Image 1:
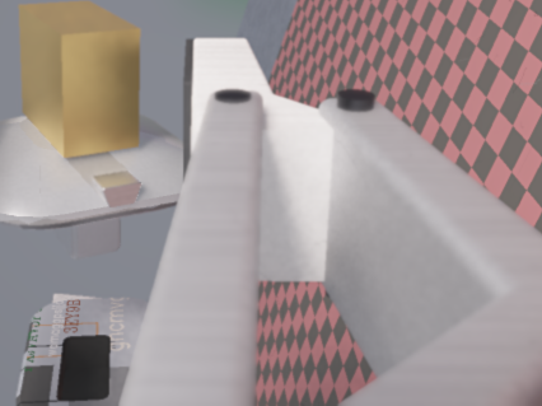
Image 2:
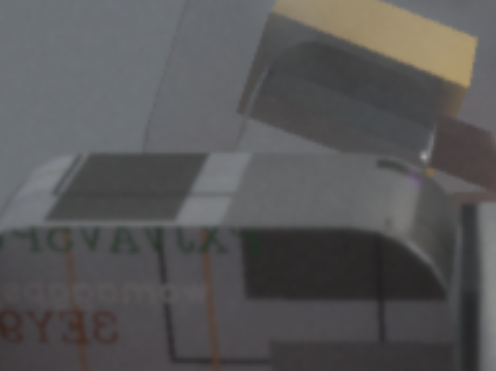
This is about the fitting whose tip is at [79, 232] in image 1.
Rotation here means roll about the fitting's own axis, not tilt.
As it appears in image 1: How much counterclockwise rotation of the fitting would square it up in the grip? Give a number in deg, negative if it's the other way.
-27.2

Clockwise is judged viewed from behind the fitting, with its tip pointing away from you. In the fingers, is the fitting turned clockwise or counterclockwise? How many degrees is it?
27.2° counterclockwise

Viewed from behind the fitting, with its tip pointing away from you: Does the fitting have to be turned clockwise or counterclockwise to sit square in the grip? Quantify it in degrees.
27.2° clockwise

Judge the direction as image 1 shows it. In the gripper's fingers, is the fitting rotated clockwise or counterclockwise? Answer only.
counterclockwise
